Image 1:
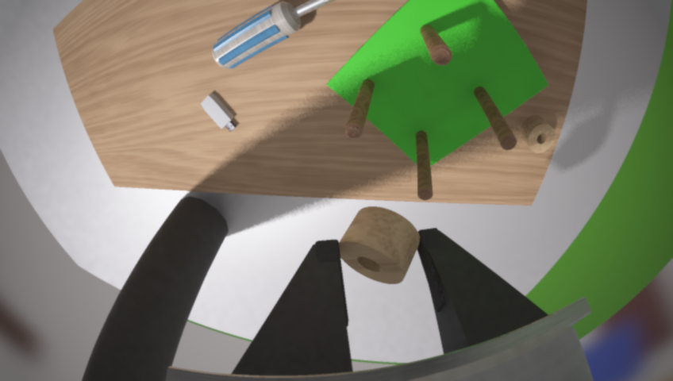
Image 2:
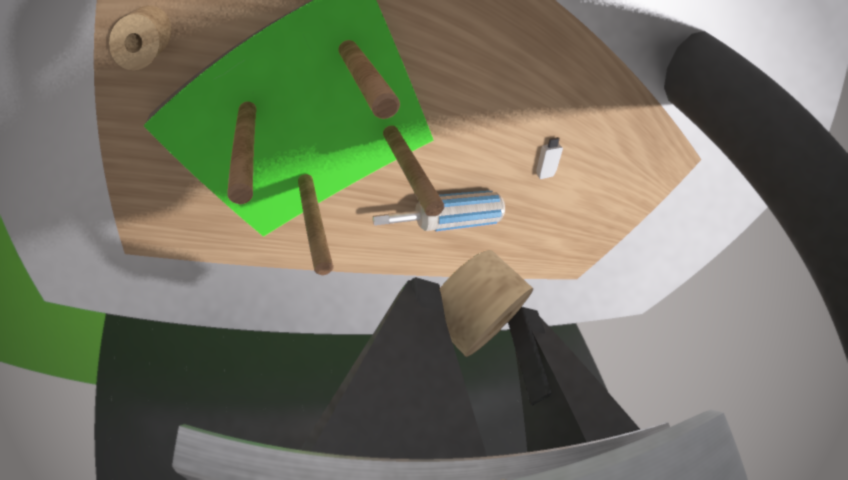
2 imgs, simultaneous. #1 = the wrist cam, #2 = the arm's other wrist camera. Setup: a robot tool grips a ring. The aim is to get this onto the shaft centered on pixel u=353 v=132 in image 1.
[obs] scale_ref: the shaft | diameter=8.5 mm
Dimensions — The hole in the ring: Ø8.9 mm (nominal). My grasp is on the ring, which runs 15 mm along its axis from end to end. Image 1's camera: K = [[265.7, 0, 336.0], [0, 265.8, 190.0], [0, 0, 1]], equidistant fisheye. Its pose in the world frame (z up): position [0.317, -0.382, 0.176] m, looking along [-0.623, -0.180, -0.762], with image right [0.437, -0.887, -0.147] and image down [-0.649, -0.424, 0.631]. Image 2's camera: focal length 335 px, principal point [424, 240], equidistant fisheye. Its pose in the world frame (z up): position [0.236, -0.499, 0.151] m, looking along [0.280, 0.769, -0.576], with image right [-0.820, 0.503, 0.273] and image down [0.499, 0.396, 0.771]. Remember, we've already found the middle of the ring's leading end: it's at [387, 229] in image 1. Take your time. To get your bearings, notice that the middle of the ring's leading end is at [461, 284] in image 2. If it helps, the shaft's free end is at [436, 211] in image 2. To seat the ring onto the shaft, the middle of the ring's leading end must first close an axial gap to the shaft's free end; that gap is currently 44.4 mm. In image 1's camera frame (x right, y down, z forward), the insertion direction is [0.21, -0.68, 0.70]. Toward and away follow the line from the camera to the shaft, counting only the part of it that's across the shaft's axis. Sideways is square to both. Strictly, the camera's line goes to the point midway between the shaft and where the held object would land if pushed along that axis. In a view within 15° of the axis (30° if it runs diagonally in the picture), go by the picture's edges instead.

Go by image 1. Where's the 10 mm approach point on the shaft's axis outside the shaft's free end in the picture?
[349, 144]
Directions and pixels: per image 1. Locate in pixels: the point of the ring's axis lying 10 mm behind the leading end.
[375, 252]
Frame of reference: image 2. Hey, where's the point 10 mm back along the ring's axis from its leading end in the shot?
[487, 309]
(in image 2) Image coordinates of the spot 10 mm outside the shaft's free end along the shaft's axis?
[446, 228]
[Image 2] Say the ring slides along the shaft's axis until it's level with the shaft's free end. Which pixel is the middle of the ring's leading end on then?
[406, 181]
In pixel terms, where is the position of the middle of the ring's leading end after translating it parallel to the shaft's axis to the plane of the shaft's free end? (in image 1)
[394, 156]
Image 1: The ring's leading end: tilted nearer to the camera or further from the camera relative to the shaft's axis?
nearer
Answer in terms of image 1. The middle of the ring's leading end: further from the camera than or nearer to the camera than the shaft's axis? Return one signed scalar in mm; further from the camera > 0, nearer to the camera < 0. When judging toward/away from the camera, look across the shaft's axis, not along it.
8.8
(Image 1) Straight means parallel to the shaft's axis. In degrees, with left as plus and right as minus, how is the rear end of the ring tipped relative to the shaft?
+17°
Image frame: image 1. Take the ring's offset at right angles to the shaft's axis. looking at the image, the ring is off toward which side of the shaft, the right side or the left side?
the right side
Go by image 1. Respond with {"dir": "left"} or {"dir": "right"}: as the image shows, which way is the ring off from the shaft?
{"dir": "right"}
